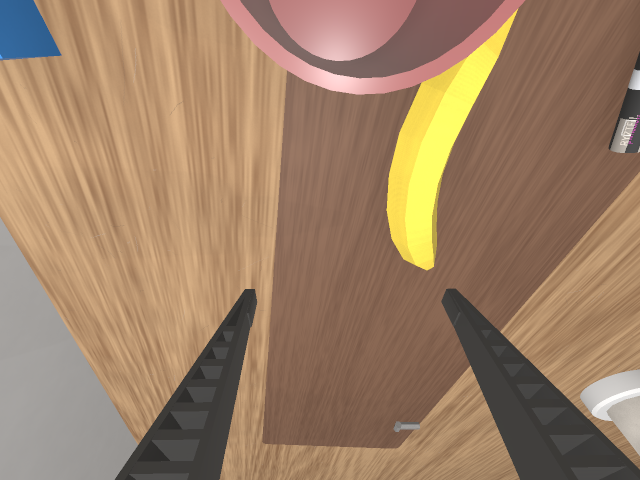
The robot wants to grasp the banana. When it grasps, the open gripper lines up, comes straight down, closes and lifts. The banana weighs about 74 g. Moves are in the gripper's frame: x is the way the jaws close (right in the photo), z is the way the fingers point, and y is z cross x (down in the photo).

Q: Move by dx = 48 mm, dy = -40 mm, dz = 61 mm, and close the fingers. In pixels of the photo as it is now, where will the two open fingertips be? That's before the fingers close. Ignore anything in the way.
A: (350, 169) and (504, 170)

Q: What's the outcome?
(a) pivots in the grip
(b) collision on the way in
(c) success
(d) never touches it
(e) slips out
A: c

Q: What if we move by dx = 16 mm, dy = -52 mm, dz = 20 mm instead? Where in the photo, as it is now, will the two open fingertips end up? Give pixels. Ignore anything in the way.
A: (287, 178) and (496, 179)

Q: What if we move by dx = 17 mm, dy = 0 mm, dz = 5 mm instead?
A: (291, 287) and (472, 287)

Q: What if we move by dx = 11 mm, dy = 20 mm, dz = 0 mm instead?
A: (281, 321) and (453, 320)

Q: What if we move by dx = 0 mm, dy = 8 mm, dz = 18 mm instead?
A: (263, 280) and (426, 280)
